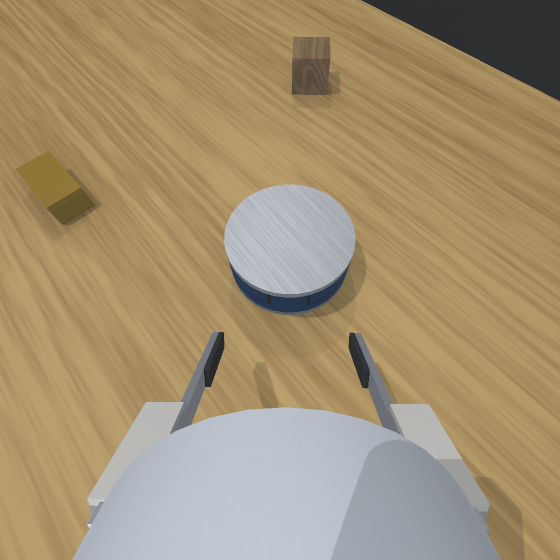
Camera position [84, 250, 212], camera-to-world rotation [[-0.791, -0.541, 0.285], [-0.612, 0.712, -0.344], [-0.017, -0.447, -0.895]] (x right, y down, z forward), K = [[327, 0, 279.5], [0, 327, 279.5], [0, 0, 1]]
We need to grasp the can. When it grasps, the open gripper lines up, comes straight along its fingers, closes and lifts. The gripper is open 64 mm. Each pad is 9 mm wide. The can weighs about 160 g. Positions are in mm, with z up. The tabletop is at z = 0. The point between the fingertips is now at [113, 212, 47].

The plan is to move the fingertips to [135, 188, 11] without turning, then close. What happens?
A finger catches its edge, and pushes it aside.

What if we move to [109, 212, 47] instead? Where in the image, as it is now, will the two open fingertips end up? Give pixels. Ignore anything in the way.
[230, 344] and [355, 344]

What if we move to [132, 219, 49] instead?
[186, 327] and [310, 327]

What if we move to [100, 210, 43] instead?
[245, 354] and [369, 354]

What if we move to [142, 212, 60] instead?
[176, 297] and [302, 298]

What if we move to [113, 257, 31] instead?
[171, 416] and [295, 417]

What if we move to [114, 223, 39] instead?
[211, 358] and [332, 359]

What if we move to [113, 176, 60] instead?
[266, 279] and [390, 279]

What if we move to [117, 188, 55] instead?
[246, 295] and [368, 295]
